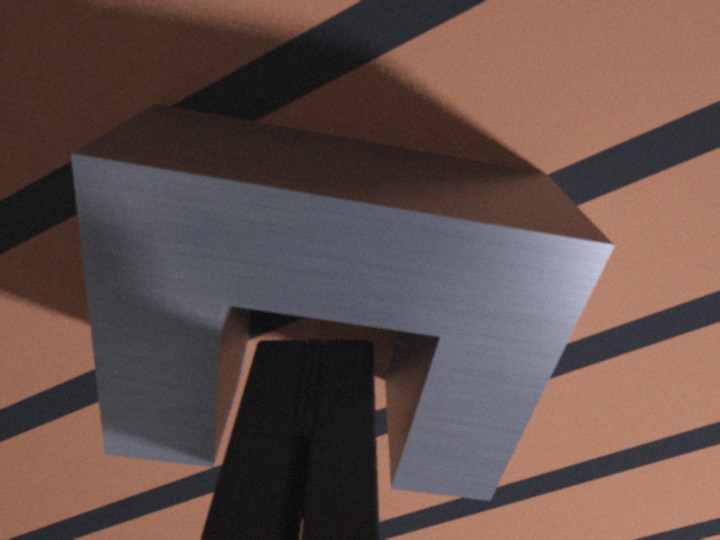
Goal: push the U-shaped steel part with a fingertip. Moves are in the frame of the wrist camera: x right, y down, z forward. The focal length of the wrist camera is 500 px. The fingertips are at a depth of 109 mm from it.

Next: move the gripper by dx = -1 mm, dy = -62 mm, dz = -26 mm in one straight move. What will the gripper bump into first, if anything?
The U-shaped steel part
